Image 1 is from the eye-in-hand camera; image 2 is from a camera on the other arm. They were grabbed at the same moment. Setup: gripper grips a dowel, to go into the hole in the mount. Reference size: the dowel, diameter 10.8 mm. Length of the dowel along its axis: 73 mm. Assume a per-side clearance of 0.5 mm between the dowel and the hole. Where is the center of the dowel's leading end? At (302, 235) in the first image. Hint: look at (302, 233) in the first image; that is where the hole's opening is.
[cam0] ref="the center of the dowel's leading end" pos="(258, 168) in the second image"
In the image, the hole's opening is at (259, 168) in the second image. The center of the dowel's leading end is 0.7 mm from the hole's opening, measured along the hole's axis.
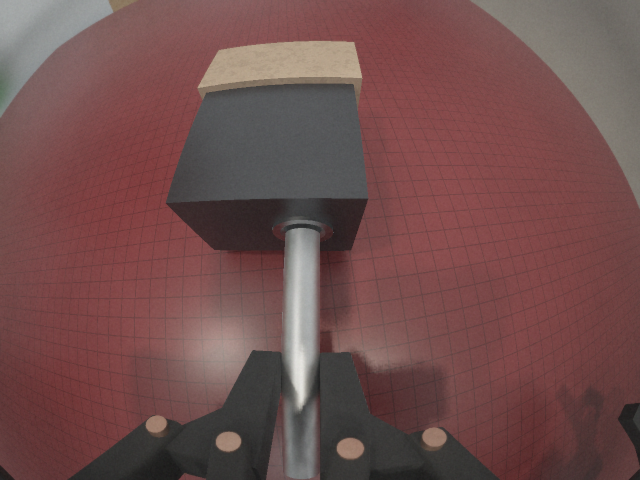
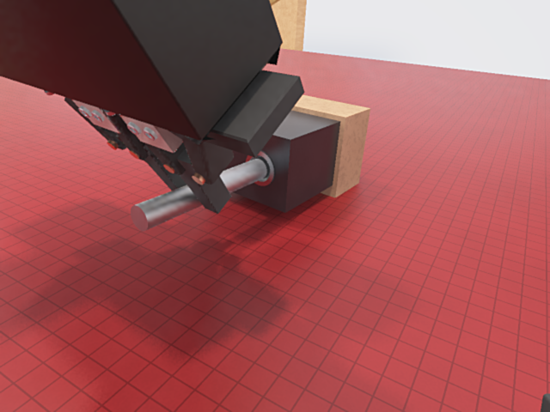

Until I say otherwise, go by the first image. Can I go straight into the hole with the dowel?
Yes. It's lined up and straight, so push it straight in.
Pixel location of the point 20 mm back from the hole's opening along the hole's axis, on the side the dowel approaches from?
(301, 297)
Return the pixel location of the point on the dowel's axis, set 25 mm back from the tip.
(301, 317)
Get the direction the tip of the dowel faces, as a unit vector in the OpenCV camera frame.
[0.00, -0.93, 0.36]
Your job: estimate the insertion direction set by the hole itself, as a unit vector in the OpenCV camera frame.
[0.00, -0.93, 0.36]
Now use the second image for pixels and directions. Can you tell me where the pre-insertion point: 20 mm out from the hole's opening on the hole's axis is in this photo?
(233, 179)
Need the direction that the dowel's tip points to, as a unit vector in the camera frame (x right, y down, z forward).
[0.61, -0.33, 0.72]
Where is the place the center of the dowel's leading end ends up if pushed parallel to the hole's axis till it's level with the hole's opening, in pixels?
(259, 168)
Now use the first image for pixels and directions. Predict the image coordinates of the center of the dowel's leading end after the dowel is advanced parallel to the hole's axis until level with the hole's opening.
(302, 233)
